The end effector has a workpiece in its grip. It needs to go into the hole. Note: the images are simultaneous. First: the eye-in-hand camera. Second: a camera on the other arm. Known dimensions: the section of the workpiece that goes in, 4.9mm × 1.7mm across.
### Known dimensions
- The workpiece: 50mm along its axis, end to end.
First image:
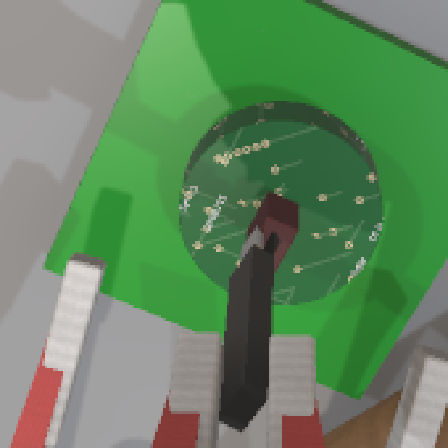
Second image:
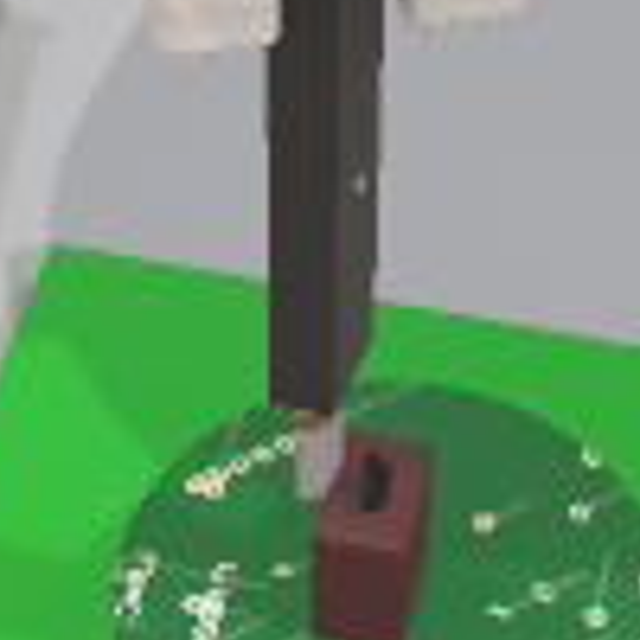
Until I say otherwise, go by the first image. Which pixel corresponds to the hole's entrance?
[271, 246]

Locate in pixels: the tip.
[253, 239]

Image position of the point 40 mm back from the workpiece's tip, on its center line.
[245, 368]

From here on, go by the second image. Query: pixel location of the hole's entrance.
[373, 485]

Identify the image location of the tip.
[321, 475]

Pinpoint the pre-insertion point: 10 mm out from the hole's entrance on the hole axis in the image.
[377, 379]

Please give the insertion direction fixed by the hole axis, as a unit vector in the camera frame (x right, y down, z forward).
[-0.04, 0.67, 0.74]

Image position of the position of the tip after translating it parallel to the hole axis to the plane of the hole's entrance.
[321, 476]

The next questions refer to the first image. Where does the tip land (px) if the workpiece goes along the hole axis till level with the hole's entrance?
[253, 238]

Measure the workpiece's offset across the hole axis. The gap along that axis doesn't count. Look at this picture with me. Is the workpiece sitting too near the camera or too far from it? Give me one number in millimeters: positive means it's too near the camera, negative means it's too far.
+1.3 mm

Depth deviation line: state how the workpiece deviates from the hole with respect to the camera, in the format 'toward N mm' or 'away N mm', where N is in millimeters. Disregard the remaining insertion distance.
toward 1.3 mm

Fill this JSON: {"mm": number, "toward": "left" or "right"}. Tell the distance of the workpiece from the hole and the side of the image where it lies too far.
{"mm": 3.1, "toward": "left"}

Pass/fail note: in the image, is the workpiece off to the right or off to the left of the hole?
Off to the left

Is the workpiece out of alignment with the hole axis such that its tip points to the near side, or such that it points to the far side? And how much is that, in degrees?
0°

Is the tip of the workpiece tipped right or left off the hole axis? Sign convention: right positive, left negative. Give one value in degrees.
0

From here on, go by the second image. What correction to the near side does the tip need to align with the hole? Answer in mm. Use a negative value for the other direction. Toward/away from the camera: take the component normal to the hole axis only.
+0.7
